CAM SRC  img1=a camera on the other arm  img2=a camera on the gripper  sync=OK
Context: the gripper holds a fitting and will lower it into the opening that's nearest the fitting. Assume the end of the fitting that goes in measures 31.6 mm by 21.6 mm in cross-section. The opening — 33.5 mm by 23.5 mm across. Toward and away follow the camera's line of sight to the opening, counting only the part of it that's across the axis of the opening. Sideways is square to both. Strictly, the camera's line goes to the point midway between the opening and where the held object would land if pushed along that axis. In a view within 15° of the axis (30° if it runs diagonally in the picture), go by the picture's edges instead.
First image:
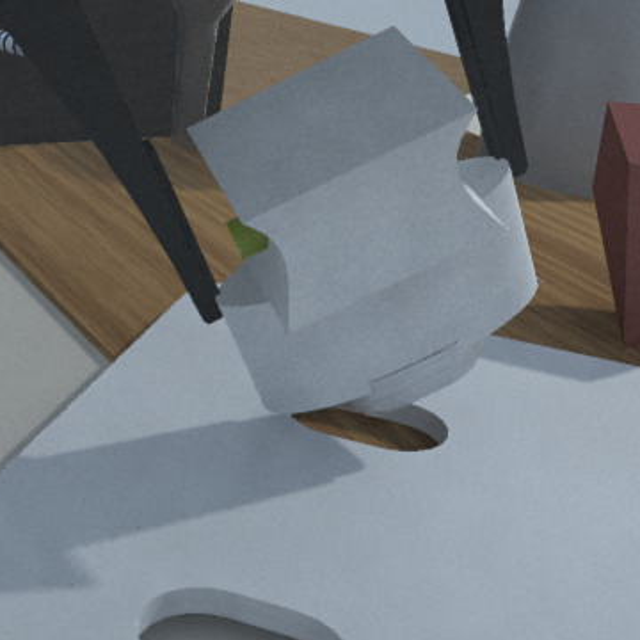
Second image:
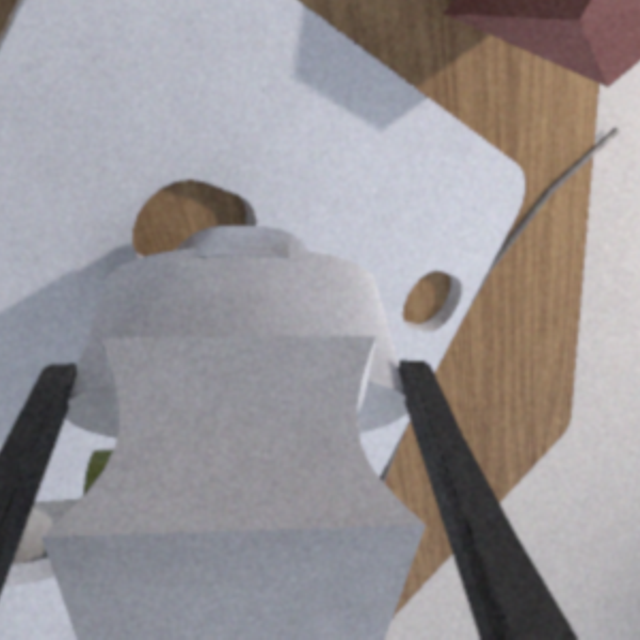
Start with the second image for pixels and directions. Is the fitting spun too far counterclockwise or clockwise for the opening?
Counterclockwise
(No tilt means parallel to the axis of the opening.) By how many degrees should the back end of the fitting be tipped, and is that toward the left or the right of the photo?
29°, toward the right.
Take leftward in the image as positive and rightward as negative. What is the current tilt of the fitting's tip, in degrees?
-29°
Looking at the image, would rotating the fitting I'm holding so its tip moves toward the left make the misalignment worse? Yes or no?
No
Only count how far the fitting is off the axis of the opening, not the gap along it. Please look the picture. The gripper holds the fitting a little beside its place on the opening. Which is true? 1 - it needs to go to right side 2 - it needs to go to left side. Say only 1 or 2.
2
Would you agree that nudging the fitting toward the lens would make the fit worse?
No
